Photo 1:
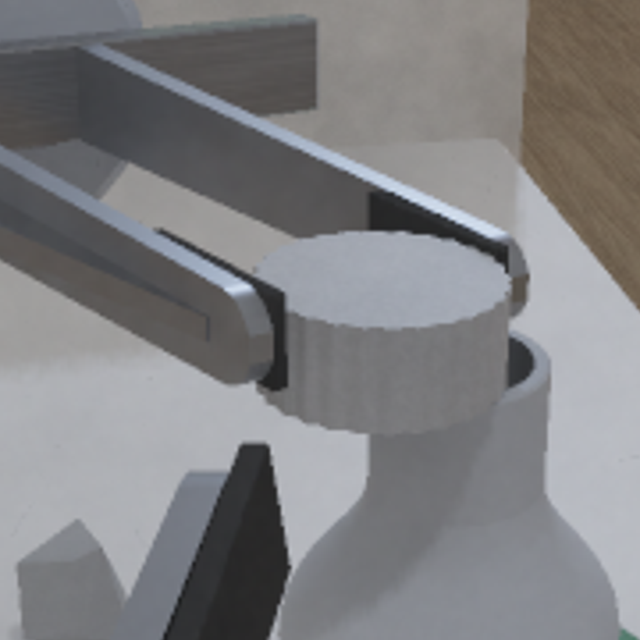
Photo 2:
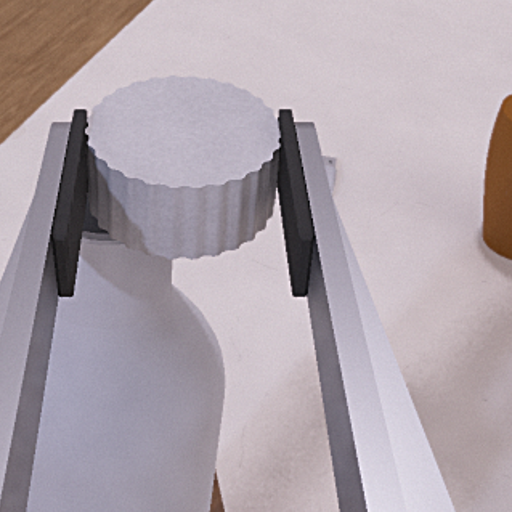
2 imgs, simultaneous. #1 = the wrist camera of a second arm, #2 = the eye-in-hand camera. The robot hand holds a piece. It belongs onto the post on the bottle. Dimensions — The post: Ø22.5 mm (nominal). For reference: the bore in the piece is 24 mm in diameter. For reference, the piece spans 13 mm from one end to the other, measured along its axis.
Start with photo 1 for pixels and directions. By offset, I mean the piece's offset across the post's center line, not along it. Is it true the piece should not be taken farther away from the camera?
No

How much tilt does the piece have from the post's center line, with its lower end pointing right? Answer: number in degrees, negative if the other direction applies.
-0.6

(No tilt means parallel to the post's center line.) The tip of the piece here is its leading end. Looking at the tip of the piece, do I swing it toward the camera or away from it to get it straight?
Away
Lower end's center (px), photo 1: x=381, y=377
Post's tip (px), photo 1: x=460, y=359
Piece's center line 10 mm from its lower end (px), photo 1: x=383, y=300
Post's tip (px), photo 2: x=106, y=196
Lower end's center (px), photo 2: x=181, y=194
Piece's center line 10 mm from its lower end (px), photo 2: x=183, y=142
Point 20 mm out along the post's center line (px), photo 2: x=110, y=86
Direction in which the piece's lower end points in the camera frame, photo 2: [-0.02, 0.86, 0.51]
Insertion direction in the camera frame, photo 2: [-0.07, 0.88, 0.48]
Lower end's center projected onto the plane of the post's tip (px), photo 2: x=181, y=199
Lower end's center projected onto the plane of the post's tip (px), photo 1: x=381, y=386

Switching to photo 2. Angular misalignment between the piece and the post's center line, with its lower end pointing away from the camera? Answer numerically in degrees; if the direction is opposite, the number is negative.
+2.2

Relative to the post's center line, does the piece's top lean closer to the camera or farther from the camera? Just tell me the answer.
Closer
